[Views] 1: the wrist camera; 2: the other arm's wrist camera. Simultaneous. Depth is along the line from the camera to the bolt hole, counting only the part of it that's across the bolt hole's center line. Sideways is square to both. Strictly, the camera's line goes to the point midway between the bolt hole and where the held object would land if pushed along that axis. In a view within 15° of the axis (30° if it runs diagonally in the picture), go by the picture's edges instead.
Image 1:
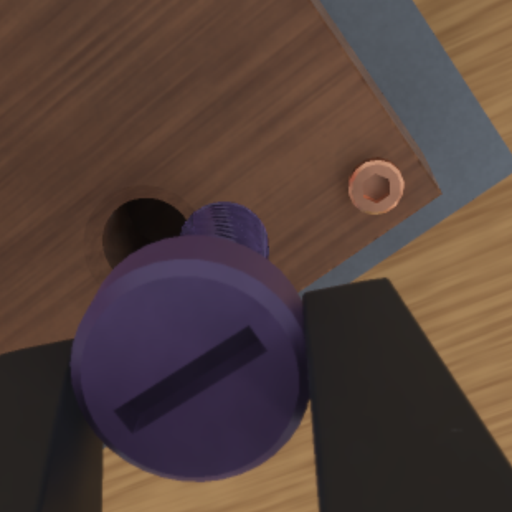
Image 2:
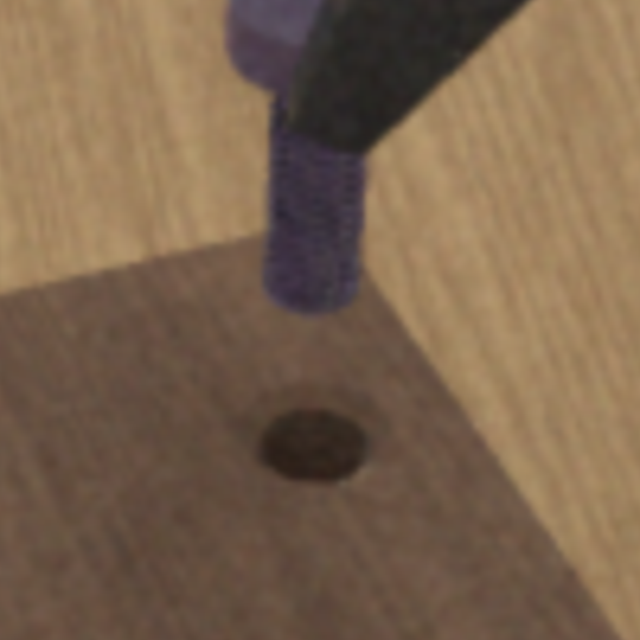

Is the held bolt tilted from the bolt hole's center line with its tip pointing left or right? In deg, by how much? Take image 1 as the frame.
0 degrees
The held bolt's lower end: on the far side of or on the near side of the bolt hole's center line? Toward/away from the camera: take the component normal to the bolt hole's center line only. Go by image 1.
Near side
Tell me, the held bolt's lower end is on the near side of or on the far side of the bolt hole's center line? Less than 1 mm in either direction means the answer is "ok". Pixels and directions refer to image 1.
Near side
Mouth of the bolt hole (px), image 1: (145, 248)
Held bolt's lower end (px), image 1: (224, 244)
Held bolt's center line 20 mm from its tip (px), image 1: (208, 306)
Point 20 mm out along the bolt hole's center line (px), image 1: (117, 305)
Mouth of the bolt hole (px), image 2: (315, 431)
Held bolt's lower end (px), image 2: (310, 287)
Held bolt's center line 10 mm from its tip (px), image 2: (315, 209)
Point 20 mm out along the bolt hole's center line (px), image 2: (325, 276)
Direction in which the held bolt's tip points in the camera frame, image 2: [0.03, 0.75, 0.66]
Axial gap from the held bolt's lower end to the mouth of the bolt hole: 9.7 mm
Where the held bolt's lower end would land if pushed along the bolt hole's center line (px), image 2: (306, 360)
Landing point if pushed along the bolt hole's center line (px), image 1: (231, 220)
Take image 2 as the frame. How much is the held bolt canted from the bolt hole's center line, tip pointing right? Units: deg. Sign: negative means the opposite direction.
0
